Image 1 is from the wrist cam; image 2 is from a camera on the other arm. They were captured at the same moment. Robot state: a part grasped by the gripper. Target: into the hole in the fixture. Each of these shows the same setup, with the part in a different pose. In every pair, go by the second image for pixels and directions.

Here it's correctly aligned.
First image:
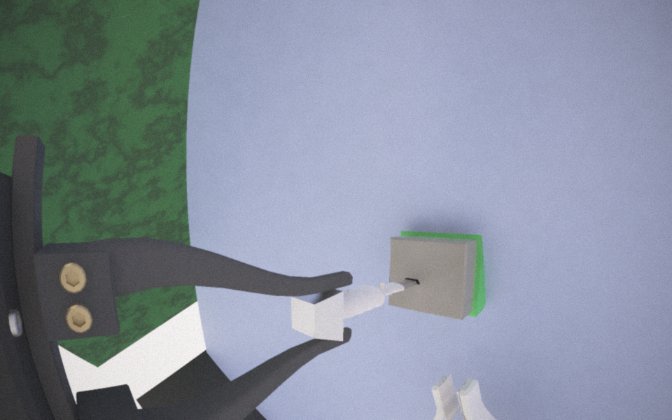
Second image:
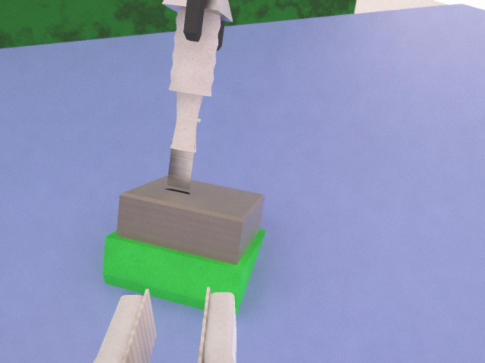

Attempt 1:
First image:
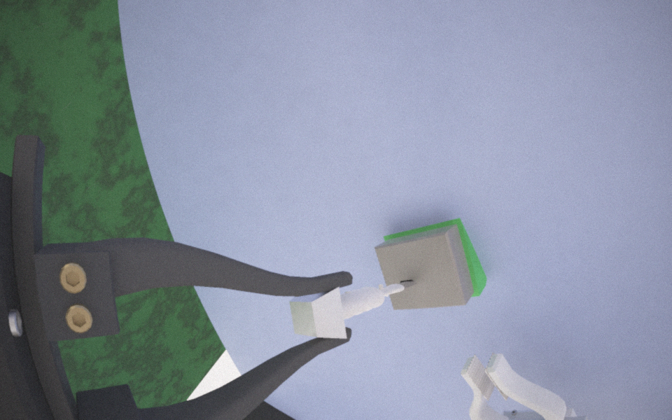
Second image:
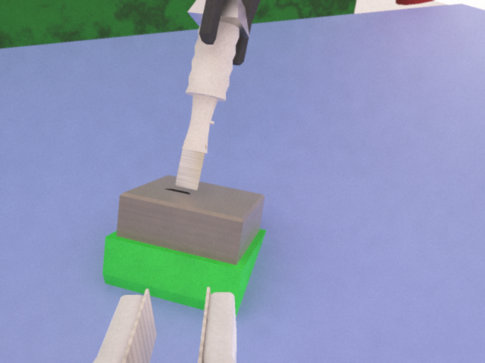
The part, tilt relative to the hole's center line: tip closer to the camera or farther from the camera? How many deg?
11 degrees closer
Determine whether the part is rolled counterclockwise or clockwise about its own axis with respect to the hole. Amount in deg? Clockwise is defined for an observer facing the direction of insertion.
2 degrees clockwise
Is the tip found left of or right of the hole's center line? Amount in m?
0.003 m right
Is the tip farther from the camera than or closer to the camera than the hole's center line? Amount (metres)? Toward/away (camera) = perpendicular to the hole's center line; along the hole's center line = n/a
0.001 m closer

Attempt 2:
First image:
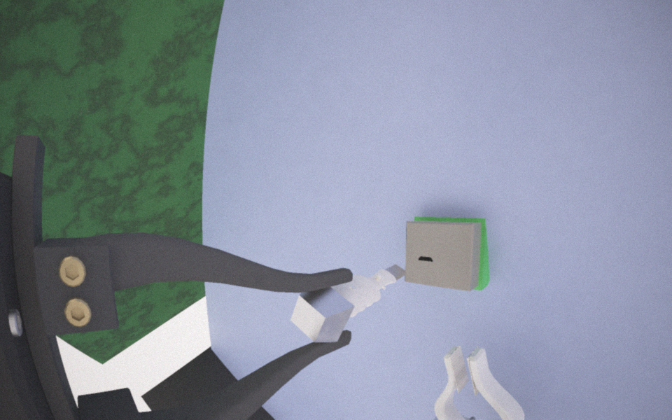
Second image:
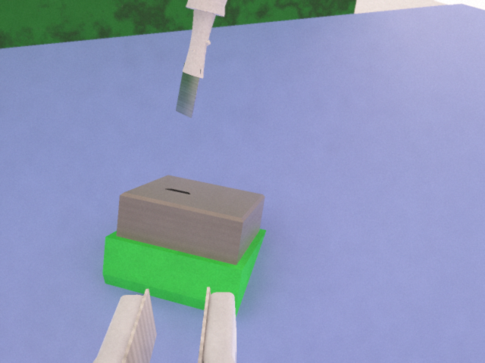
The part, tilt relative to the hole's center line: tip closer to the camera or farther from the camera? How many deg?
7 degrees farther
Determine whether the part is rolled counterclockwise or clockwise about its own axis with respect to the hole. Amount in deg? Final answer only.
28 degrees clockwise
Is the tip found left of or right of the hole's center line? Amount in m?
0.001 m left
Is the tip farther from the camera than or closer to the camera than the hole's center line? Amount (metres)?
0.001 m closer

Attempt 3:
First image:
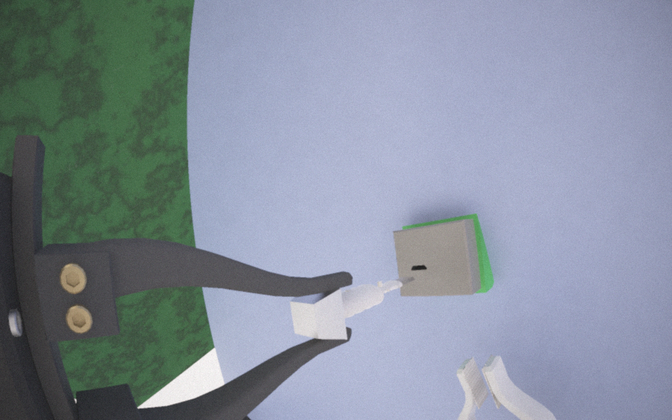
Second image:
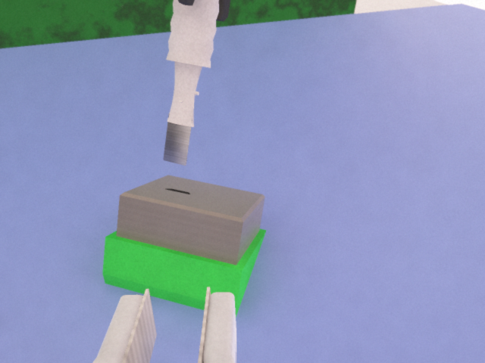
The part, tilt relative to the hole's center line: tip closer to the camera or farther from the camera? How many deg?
3 degrees farther
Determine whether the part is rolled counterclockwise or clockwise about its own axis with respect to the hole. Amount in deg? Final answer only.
2 degrees clockwise
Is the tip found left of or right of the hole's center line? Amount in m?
0.002 m left
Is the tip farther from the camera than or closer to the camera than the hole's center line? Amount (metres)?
0.003 m closer
